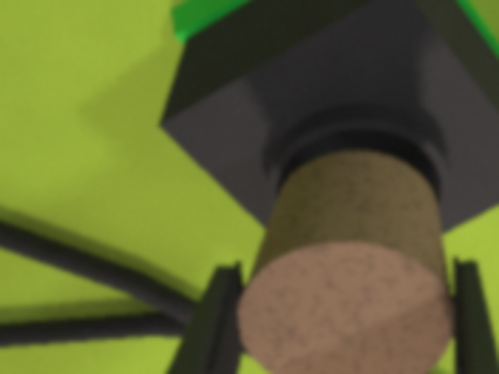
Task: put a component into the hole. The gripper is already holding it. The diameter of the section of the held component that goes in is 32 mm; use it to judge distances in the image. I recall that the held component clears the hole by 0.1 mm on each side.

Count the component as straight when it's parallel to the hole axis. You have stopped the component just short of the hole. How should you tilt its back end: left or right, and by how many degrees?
Right, 4°
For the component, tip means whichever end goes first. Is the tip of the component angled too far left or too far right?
Too far right
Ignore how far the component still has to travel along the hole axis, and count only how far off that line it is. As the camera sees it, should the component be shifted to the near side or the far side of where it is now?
the far side
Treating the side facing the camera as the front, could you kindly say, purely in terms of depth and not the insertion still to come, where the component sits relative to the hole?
In front of it
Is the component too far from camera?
No
